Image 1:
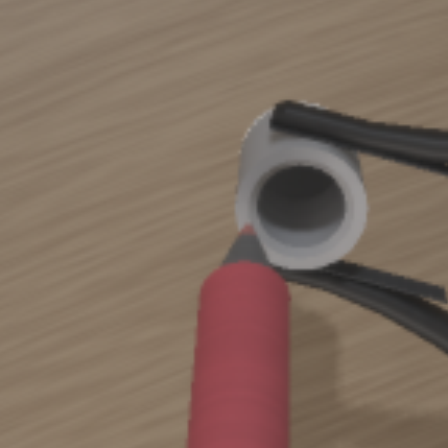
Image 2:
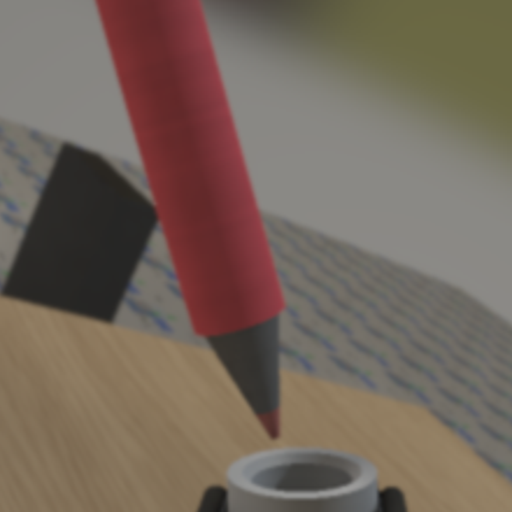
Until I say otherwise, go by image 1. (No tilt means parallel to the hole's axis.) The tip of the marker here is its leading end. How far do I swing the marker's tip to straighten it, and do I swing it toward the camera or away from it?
15°, away from the camera

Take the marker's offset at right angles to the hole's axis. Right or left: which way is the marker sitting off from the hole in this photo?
left

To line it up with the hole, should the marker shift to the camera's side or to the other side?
the camera's side
